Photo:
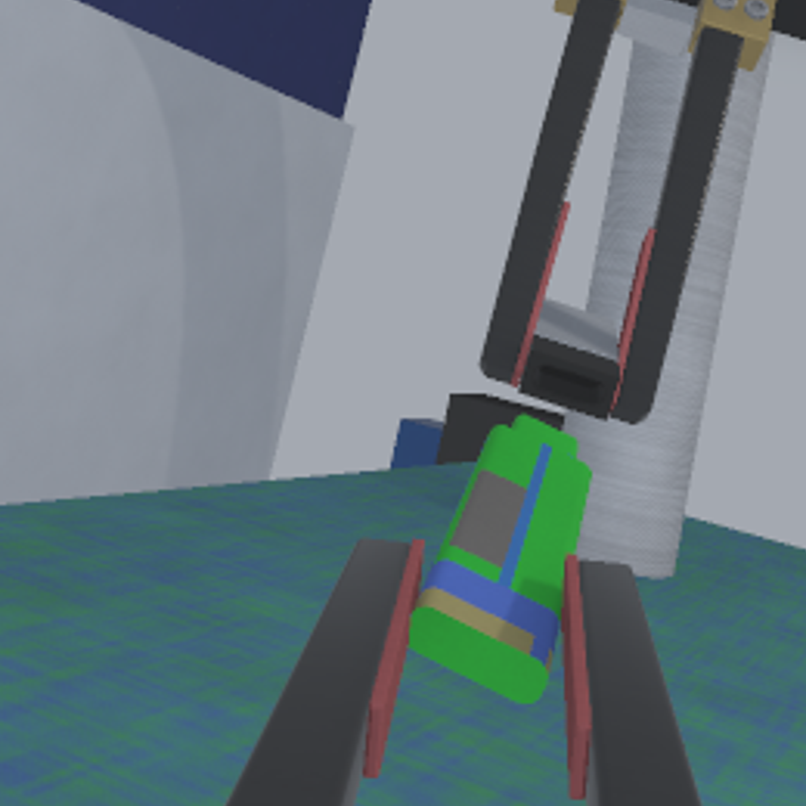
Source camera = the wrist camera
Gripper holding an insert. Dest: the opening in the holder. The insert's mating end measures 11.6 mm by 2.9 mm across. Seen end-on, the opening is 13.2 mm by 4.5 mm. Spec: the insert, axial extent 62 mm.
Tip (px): (546, 433)
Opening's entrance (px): (568, 385)
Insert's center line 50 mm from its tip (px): (493, 599)
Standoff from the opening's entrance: 23.4 mm
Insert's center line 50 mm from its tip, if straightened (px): (532, 568)
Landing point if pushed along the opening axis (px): (551, 390)

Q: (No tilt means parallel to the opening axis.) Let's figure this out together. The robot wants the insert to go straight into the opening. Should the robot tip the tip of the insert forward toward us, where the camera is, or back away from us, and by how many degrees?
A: Back away from us, 6 degrees.

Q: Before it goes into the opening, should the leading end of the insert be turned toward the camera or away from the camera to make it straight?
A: away

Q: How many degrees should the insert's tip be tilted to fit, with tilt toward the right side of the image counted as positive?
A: -5°

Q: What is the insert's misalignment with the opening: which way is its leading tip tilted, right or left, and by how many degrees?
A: Right, 5 degrees

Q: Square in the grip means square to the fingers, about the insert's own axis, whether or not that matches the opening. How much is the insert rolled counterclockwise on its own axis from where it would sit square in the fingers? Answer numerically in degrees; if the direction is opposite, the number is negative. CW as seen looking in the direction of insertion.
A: -18

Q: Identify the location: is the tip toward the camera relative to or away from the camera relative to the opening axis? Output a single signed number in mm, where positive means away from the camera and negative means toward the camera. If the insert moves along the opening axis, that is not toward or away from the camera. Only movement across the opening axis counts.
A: 1.2

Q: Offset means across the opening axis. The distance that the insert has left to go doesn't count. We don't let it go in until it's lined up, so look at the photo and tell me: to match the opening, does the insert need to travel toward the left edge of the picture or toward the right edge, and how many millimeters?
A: Toward the right edge, 3.2 mm

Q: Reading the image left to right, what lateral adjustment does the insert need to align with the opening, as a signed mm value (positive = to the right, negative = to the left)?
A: +3.2 mm

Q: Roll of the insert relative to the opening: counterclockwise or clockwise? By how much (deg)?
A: Clockwise, 6 degrees

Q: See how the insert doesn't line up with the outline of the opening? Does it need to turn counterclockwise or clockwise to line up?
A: counterclockwise
